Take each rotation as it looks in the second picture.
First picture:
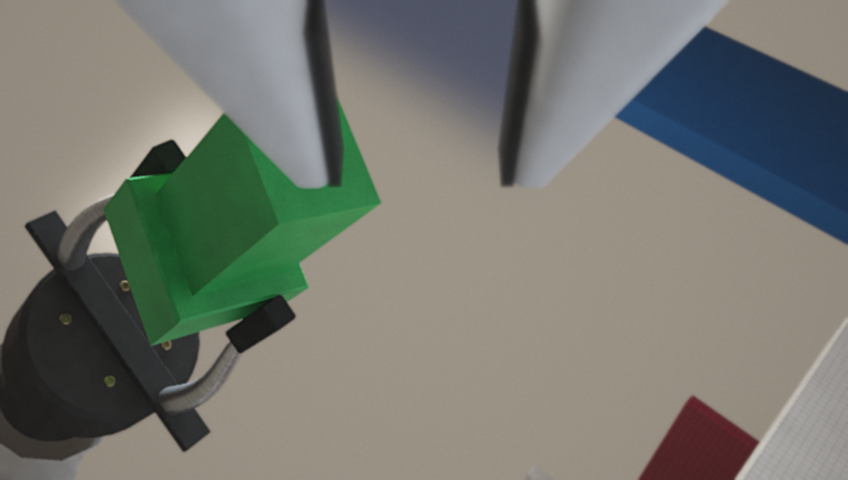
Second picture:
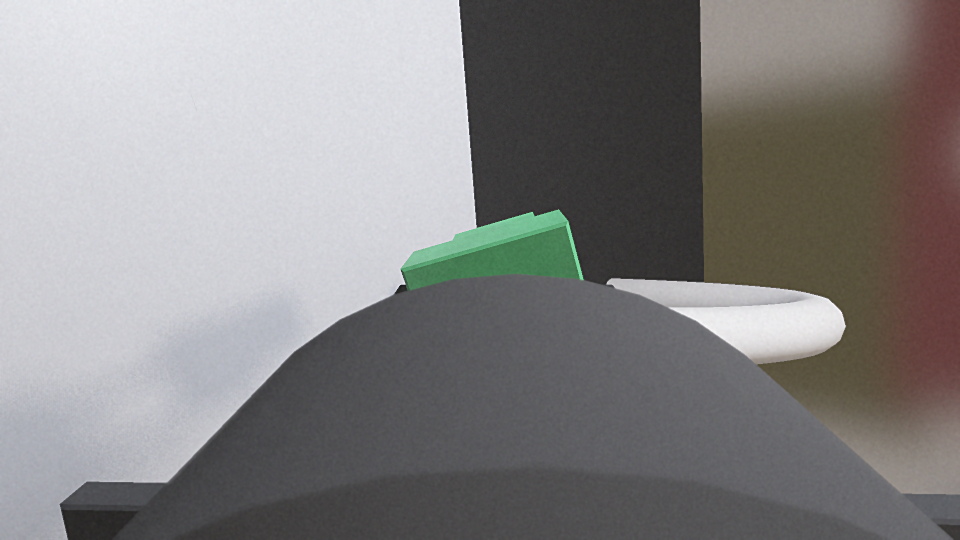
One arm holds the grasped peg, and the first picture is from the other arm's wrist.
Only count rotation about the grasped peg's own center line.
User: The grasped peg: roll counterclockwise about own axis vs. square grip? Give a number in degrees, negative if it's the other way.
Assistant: 16.0
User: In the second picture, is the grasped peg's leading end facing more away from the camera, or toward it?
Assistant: away
